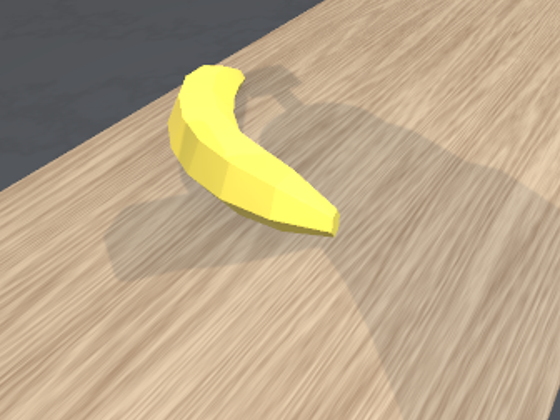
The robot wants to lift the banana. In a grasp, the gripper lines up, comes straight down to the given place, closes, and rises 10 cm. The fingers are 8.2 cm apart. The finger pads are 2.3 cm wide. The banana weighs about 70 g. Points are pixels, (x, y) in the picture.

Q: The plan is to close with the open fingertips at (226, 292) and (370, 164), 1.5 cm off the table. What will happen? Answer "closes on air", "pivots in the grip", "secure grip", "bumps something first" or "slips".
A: slips
